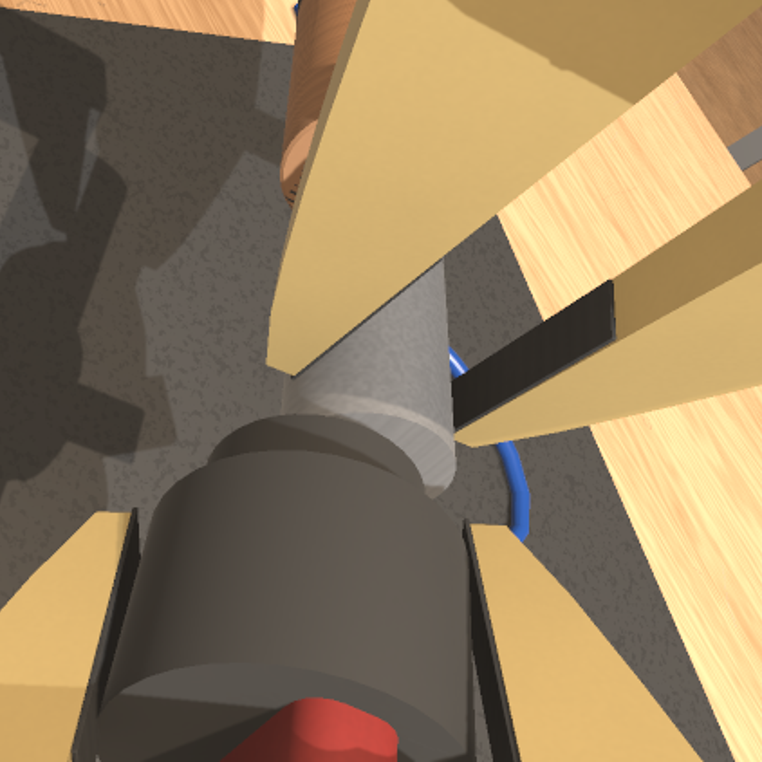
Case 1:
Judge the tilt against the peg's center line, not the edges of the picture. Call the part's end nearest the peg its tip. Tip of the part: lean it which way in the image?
Left
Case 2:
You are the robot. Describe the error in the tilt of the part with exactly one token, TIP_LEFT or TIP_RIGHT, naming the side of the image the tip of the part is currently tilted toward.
TIP_RIGHT
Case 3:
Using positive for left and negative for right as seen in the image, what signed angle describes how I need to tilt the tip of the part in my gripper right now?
2°
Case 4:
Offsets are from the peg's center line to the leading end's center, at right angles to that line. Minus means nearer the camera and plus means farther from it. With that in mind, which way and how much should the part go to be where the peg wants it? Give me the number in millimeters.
-0.7 mm
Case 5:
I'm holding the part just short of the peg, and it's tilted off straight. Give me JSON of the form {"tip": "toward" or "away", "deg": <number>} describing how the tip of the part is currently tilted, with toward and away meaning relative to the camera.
{"tip": "away", "deg": 8}
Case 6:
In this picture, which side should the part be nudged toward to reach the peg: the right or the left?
It should be nudged toward the right.
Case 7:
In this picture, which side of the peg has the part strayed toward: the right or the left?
It has strayed toward the left.
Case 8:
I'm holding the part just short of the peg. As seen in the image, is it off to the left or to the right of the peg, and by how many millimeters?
To the left, 6.4 mm
